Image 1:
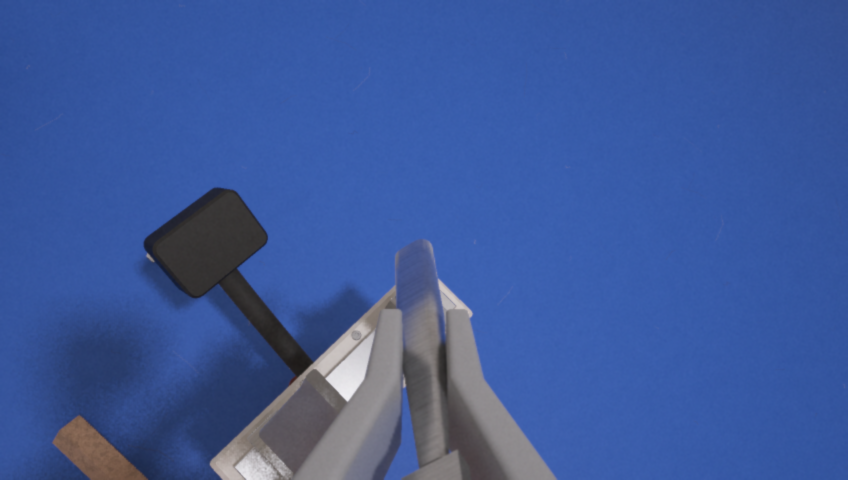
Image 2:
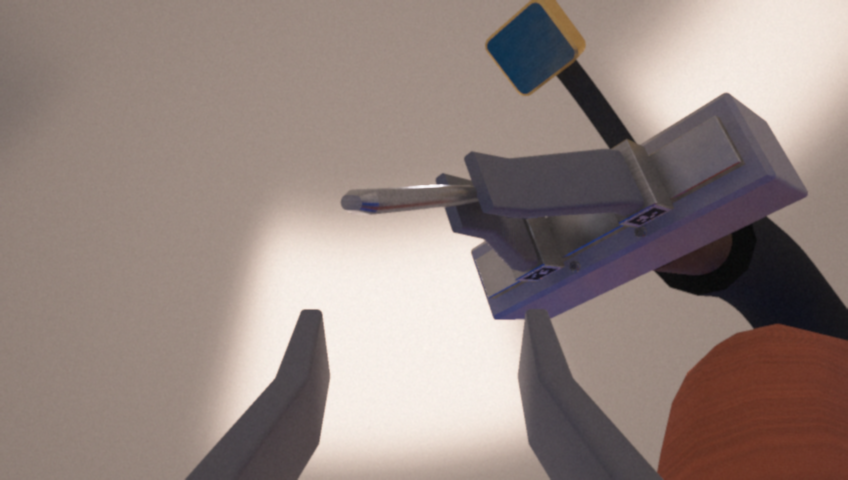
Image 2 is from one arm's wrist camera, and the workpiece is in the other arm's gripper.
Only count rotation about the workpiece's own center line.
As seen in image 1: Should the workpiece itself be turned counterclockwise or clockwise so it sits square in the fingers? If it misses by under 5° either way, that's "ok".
Clockwise
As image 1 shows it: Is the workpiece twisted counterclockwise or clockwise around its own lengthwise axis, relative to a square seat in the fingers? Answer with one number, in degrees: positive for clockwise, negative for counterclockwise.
-31
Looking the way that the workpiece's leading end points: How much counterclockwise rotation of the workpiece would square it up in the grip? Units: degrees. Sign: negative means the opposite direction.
-31
